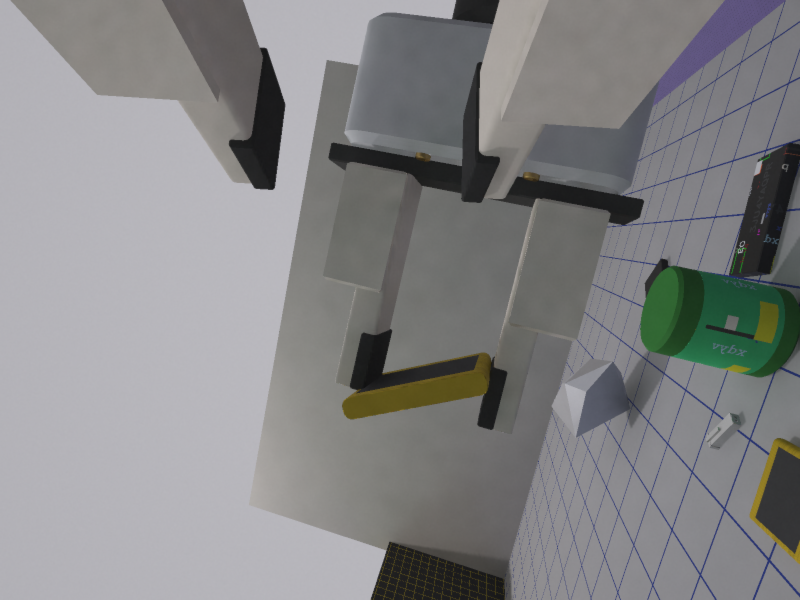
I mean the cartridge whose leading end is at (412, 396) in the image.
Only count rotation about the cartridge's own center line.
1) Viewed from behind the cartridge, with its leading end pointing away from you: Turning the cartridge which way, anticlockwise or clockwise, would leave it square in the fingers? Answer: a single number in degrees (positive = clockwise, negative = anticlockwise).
-27

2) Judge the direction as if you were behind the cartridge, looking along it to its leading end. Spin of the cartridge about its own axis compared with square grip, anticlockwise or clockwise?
clockwise

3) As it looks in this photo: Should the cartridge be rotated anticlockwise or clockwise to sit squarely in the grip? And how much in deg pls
27° clockwise

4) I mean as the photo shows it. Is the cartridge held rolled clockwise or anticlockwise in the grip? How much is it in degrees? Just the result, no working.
27° anticlockwise
